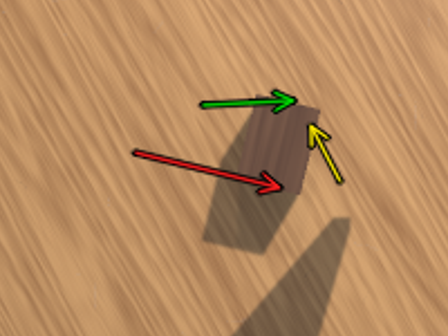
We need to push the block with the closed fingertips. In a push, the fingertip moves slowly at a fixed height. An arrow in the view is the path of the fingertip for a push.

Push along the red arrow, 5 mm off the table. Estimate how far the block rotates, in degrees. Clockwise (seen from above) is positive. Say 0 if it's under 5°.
-52

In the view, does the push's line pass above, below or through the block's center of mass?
Below it

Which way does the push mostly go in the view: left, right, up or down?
right
